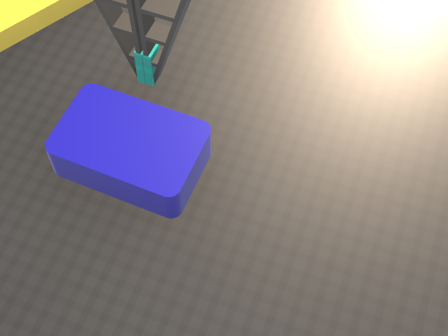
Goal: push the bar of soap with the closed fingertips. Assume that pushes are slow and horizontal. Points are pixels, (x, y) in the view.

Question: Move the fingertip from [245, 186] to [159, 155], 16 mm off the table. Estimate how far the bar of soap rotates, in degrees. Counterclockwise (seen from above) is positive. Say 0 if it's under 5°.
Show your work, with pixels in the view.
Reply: In the view, it goes mostly left.
The center of mass is at [130, 148].
The push's line passes through the center of mass.
Pushing left, through the center of mass, slides it with almost no turn.
Answer: 0
